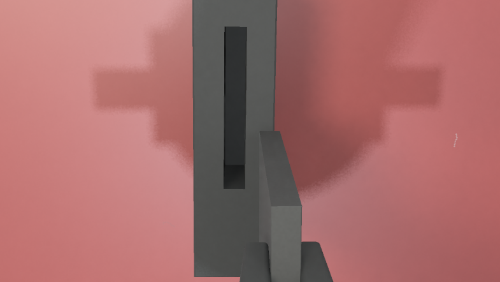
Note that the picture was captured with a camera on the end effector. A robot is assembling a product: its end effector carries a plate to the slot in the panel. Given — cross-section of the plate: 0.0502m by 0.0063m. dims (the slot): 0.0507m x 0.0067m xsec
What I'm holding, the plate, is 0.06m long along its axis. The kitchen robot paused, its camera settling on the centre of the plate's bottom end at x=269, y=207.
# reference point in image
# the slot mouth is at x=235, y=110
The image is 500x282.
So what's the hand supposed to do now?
Move the plate 8 mm left and 32 mm closer to the camera. Then slide it straight in.
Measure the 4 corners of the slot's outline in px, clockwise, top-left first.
x=224, y=26, x=247, y=26, x=245, y=189, x=223, y=188
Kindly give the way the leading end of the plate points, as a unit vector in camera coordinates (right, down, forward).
[-0.02, -0.20, 0.98]
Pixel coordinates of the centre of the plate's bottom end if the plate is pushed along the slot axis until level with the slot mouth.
x=269, y=207
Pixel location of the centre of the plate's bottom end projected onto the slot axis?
x=235, y=110
